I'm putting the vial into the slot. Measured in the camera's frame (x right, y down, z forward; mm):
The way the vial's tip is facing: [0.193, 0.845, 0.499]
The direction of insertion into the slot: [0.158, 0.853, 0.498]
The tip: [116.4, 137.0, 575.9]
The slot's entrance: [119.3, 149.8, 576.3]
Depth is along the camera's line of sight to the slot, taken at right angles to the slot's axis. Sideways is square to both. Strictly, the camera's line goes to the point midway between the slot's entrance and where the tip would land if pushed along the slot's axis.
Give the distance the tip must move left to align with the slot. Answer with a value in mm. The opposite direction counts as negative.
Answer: -1.8

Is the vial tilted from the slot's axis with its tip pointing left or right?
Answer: Right

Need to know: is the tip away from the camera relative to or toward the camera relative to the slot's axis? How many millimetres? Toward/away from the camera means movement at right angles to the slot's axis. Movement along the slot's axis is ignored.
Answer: Away, 5.9 mm

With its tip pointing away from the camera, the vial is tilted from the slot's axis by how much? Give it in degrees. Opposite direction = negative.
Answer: 0.5
